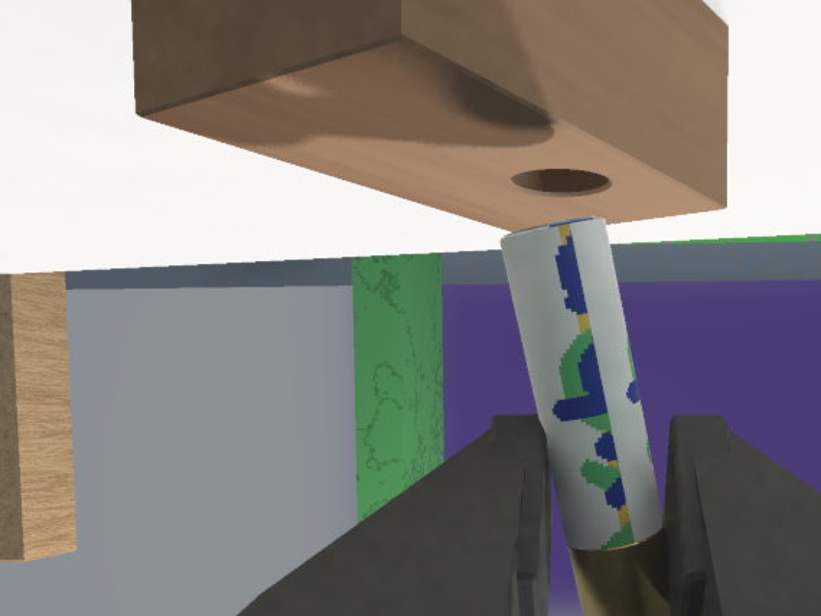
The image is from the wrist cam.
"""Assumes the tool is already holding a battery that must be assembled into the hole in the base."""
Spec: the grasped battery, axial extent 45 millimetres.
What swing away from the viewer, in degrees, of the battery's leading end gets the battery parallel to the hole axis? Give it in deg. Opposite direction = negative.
9
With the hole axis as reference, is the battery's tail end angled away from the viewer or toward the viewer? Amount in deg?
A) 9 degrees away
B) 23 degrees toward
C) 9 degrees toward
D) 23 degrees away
A
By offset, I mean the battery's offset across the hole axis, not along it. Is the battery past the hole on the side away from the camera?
No
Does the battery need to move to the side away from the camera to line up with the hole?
Yes
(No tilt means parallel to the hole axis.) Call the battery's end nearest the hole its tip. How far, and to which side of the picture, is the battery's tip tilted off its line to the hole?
12° to the left
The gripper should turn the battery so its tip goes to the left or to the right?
So the tip goes to the right.
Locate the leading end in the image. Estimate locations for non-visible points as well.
(551, 225)
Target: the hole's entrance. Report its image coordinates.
(559, 183)
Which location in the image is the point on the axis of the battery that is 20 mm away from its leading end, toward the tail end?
(592, 425)
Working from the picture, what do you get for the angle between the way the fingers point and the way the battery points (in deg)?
60
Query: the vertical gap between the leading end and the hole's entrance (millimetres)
8.4
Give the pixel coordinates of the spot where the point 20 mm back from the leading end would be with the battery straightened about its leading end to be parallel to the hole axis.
(552, 432)
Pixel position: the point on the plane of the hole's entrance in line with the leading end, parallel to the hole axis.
(550, 137)
